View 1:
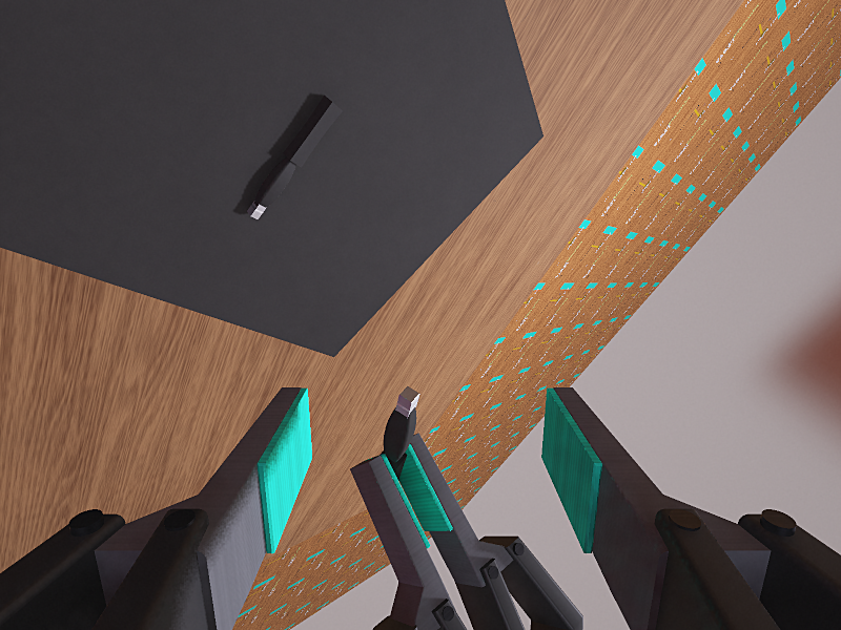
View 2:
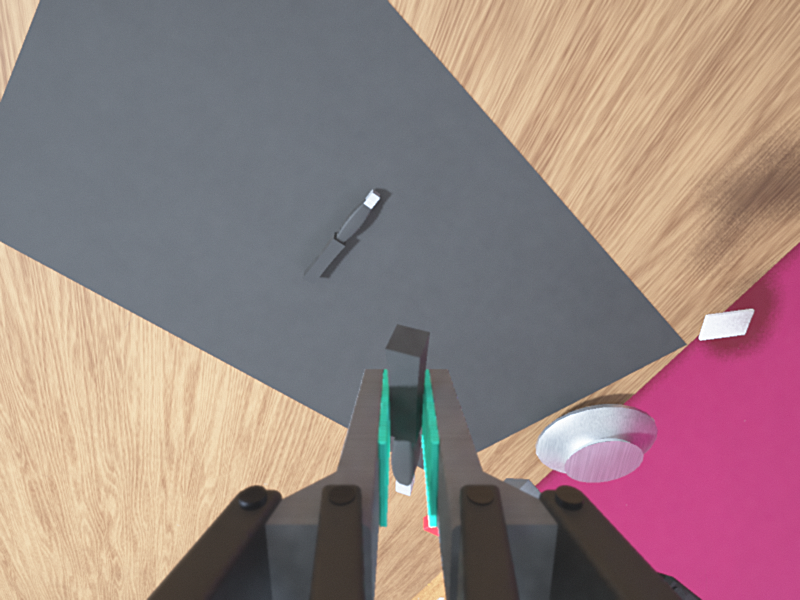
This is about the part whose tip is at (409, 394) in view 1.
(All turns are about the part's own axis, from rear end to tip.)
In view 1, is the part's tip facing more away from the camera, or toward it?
toward

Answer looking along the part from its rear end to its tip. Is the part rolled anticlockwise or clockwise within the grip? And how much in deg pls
clockwise, 18.9 degrees
